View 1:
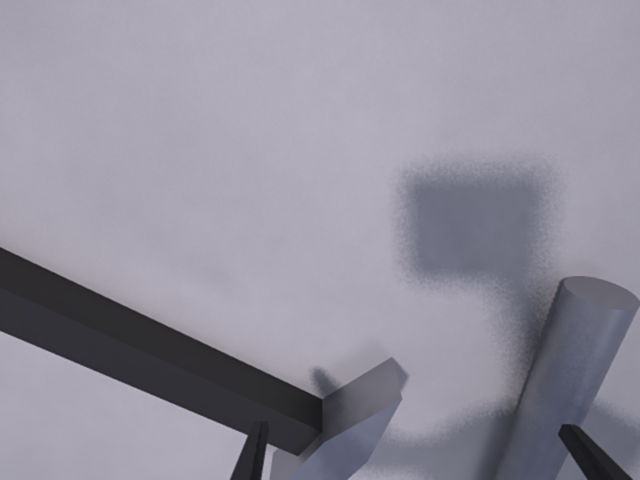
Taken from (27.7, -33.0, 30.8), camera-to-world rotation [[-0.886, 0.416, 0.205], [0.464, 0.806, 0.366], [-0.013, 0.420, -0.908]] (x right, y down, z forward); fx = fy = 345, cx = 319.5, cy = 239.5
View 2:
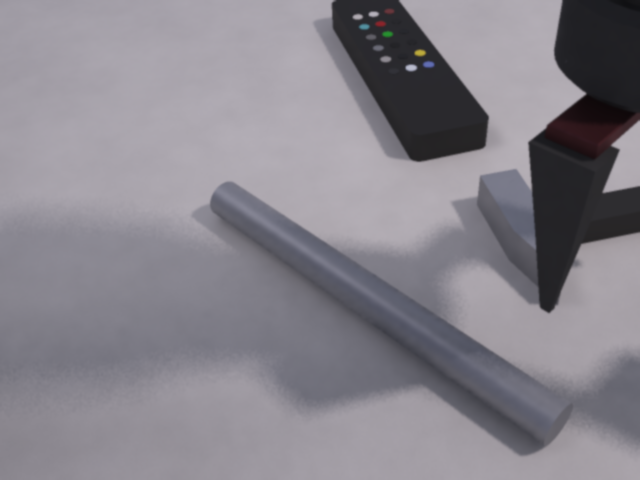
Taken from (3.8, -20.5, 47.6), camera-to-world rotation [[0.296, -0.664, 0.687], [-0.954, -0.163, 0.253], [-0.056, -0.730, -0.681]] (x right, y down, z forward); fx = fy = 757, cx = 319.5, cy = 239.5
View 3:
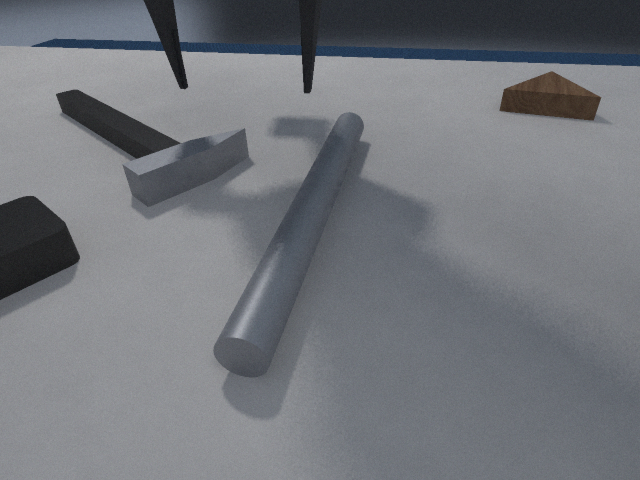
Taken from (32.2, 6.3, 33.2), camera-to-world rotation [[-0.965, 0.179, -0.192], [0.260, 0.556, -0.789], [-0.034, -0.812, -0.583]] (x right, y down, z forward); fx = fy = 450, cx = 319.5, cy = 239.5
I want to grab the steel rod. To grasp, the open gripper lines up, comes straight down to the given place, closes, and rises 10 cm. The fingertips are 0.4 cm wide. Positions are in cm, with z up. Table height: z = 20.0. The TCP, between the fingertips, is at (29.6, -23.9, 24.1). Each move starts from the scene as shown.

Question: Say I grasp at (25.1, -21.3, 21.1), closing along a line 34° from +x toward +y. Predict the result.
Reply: A finger catches its edge, and pushes it aside.

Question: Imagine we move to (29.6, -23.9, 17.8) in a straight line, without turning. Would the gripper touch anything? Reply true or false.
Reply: true

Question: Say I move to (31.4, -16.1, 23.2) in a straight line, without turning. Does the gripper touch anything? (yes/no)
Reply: no

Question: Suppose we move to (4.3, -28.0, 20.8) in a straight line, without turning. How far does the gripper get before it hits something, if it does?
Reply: About 18.4 cm
